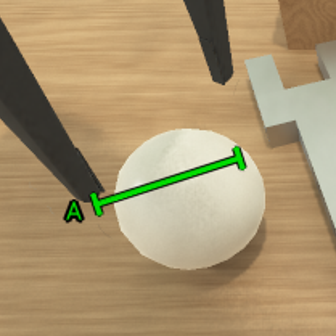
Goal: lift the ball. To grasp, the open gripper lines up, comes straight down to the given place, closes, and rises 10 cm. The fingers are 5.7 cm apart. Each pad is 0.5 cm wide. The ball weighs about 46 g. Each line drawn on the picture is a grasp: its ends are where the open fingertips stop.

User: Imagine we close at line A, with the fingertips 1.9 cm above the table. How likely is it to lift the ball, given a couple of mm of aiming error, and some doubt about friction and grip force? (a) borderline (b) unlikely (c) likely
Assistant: b
